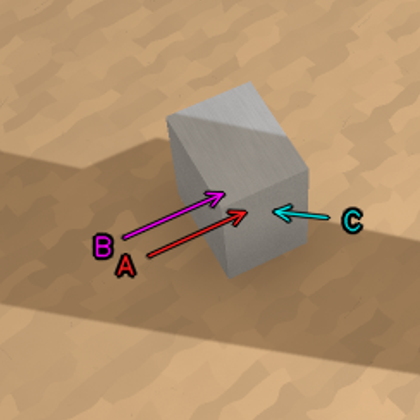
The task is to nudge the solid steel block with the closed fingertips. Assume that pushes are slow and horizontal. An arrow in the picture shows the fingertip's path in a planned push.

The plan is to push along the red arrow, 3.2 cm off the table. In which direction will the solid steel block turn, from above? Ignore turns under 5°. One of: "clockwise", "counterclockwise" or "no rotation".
counterclockwise
